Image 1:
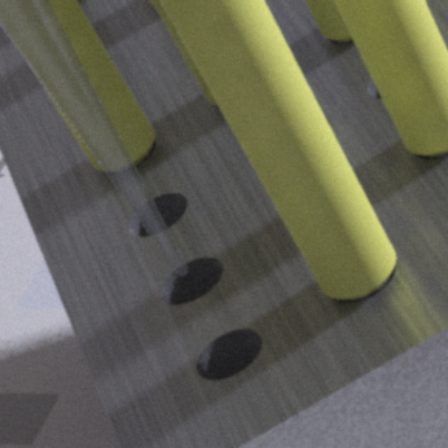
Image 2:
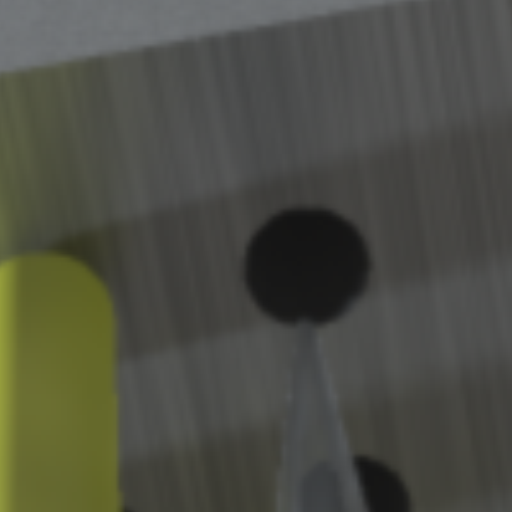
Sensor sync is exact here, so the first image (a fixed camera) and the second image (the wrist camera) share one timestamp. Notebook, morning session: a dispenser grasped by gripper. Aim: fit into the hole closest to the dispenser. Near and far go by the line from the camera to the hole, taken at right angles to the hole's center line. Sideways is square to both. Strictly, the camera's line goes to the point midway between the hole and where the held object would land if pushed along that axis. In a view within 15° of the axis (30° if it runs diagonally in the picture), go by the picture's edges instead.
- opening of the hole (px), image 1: x=229, y=354
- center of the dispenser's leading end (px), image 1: x=183, y=271
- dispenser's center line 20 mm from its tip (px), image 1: x=85, y=112
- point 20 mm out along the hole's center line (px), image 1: x=134, y=202
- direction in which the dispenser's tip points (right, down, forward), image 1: [0.32, 0.60, 0.74]
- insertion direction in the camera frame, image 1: [0.35, 0.63, 0.69]
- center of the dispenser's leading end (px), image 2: x=305, y=330
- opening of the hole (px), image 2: x=306, y=267
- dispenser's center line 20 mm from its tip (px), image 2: x=314, y=446
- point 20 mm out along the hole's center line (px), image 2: x=323, y=397
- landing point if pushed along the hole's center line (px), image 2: x=296, y=258
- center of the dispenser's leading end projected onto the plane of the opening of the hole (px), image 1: x=234, y=355
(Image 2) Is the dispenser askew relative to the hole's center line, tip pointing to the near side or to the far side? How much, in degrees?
3.8° to the far side
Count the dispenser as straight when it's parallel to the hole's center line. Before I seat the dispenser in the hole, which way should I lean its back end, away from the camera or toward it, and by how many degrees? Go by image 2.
Away from the camera, by 3.8 degrees.
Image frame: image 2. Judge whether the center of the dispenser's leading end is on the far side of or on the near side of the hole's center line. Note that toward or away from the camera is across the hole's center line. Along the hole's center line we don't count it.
near side
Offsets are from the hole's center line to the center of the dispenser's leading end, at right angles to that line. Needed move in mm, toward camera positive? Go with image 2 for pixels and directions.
-0.6 mm
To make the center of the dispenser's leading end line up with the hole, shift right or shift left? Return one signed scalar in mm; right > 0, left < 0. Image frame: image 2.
0.5
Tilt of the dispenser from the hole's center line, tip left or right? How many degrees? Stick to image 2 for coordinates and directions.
0.7° right
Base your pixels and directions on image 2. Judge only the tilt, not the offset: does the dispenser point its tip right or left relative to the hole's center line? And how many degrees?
0.7° right
